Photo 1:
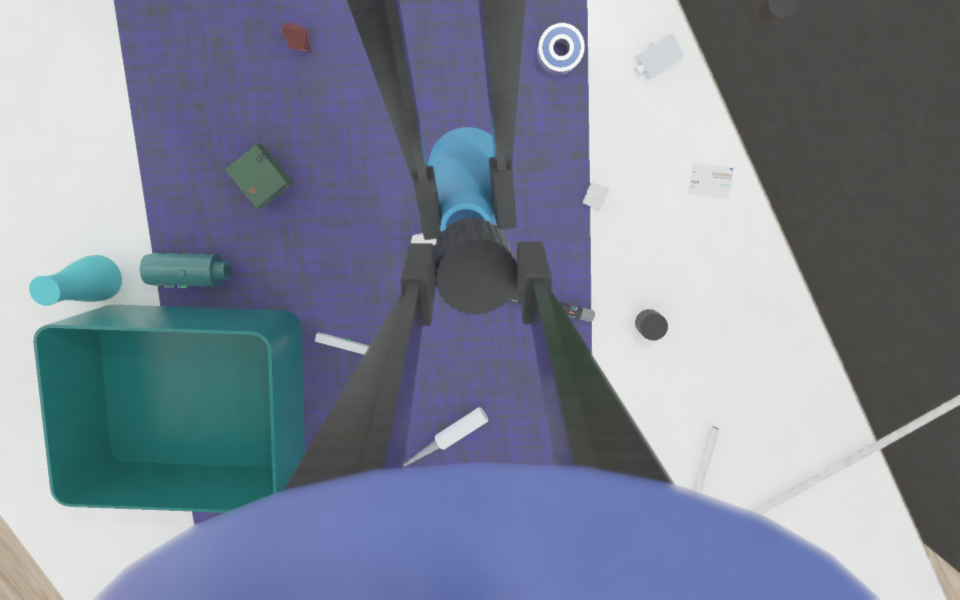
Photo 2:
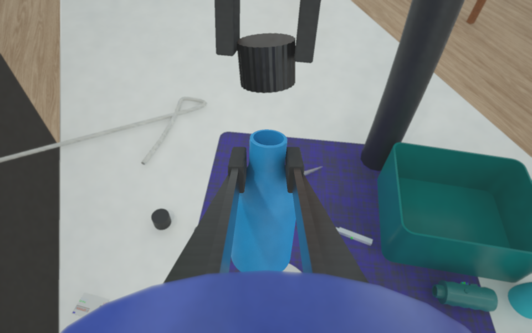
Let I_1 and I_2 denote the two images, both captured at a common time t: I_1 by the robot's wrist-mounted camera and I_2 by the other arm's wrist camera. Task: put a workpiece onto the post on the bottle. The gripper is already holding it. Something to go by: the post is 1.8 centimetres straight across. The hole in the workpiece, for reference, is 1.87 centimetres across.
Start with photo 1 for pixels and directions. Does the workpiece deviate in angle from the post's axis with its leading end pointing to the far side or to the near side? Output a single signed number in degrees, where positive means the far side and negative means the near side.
+1

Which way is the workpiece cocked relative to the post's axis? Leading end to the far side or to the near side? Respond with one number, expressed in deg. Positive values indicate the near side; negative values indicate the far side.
-1

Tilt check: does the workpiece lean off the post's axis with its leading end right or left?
left

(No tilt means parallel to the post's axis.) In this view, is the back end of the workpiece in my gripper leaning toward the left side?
No

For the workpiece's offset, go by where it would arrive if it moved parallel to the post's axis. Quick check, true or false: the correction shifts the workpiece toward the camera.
False
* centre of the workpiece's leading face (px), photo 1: (471, 253)
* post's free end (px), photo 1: (466, 229)
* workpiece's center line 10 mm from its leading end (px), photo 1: (474, 267)
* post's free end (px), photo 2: (268, 137)
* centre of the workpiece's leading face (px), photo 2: (267, 82)
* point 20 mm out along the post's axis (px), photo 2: (271, 98)
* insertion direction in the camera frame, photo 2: [-0.06, 0.83, 0.55]
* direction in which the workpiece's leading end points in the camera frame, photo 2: [0.05, 0.83, 0.55]
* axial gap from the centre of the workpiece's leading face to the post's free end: 28 mm
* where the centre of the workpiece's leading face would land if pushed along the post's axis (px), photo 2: (264, 140)
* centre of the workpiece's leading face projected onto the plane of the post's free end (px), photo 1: (471, 222)
